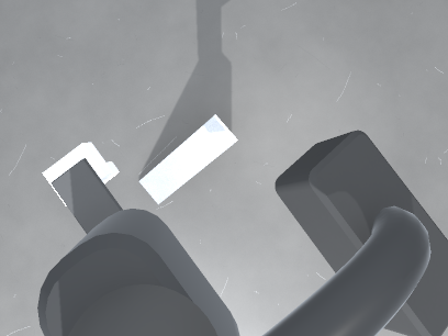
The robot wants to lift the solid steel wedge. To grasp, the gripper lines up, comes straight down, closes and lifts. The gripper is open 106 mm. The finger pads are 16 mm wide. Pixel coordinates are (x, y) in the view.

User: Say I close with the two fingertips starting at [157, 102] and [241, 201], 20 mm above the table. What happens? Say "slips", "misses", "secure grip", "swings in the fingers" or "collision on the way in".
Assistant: secure grip
